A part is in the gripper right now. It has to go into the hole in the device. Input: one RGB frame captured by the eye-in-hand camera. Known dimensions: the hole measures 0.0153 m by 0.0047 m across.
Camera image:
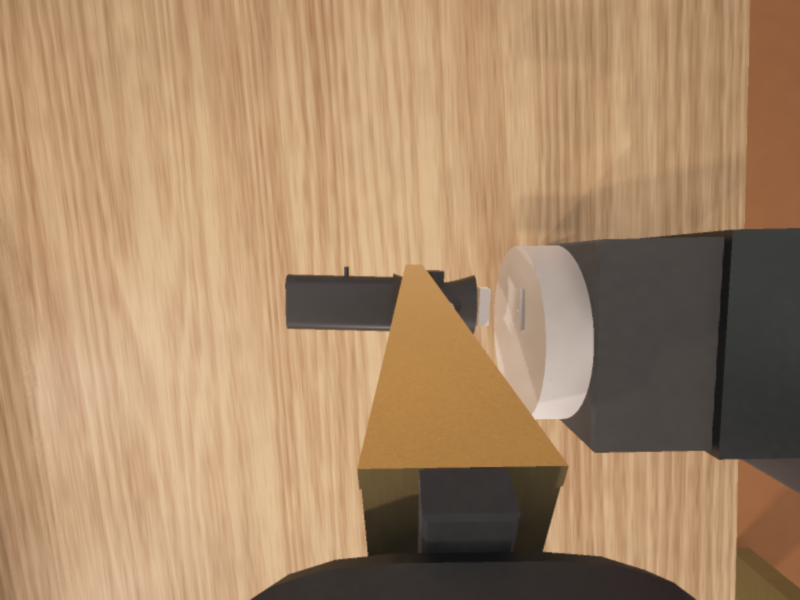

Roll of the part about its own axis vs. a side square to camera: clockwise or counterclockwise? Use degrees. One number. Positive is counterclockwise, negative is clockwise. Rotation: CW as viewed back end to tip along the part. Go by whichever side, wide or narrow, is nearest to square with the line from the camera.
-9

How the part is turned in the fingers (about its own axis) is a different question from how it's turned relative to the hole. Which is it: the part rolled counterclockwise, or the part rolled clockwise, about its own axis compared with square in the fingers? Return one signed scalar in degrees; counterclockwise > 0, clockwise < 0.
20

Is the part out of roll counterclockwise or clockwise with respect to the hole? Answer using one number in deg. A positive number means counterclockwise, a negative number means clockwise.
-3

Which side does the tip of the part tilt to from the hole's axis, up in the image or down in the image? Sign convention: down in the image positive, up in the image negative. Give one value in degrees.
3

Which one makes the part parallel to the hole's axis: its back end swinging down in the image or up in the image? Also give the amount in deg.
Down, 3°

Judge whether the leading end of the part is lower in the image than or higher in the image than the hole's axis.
Higher

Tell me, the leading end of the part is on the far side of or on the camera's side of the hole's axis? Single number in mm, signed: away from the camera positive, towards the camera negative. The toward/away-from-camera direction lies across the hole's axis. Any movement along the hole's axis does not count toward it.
14
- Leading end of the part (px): [488, 306]
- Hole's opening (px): [522, 310]
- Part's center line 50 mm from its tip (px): [363, 303]
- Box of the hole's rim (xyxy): [520, 289, 524, 332]
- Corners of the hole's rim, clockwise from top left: [520, 289], [524, 290], [524, 332], [520, 330]
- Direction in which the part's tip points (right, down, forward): [1.00, 0.02, 0.00]
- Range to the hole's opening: 15.7 cm
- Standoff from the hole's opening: 9 mm
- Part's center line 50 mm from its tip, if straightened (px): [363, 309]
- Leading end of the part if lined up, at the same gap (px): [497, 311]
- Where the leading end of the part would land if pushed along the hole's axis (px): [511, 306]
